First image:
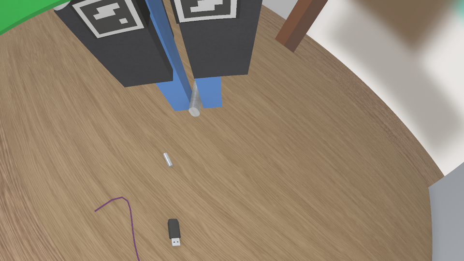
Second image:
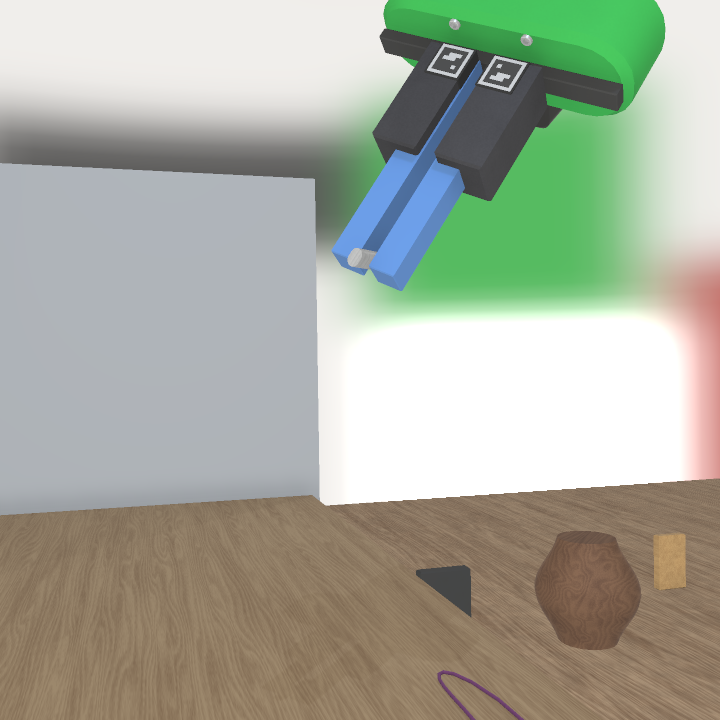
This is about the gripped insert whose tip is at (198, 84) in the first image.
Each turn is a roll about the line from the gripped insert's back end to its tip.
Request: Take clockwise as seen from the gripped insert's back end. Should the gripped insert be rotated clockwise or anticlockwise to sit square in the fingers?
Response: Clockwise
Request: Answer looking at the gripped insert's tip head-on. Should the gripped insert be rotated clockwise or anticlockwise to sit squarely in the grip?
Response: Anticlockwise
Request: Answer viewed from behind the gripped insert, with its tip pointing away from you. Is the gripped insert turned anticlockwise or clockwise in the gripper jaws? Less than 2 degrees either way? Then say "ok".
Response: Anticlockwise
